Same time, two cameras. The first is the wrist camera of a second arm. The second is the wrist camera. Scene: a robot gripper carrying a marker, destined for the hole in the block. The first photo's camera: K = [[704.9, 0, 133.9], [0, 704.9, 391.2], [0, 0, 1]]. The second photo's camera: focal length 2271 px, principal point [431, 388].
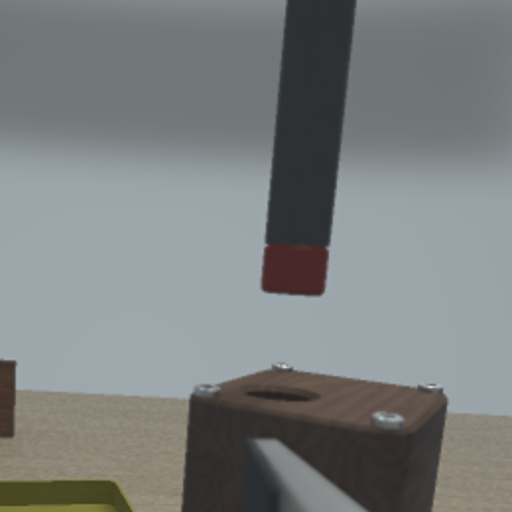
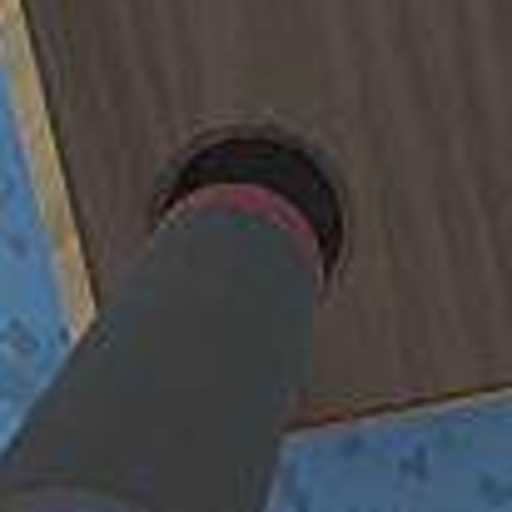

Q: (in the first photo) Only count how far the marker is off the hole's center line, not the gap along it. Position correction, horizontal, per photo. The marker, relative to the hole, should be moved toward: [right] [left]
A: Left

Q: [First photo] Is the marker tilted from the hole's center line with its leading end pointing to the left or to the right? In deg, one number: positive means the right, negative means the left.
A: 0

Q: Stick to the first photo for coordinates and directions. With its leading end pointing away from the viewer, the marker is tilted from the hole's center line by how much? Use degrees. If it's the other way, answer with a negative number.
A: 0
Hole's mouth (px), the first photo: [278, 392]
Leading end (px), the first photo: [292, 293]
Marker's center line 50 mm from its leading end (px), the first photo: [312, 88]
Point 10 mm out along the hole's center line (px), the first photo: [282, 355]
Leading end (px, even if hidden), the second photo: [235, 267]
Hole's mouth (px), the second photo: [251, 228]
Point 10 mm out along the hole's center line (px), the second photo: [243, 245]
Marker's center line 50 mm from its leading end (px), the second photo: [177, 396]
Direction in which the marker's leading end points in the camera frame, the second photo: [0.00, -0.24, 0.97]
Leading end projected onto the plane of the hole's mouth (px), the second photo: [256, 220]
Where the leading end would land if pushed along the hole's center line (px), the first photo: [282, 392]

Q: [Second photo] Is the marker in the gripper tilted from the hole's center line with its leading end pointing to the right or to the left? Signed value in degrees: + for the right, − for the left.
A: 0

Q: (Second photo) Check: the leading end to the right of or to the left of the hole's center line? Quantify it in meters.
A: Right, 0.0006 m
